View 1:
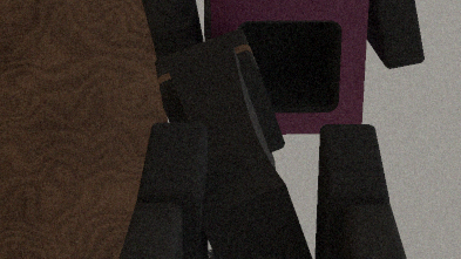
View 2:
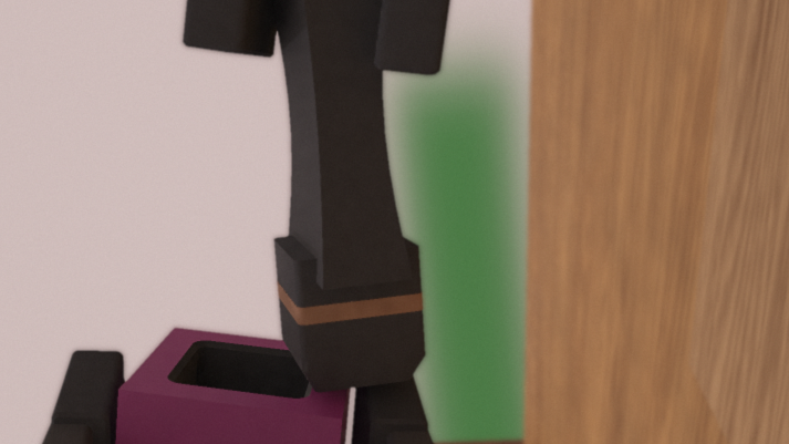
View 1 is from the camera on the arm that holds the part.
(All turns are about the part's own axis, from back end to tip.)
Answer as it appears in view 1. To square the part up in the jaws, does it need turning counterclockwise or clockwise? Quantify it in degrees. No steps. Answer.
18.1 degrees clockwise
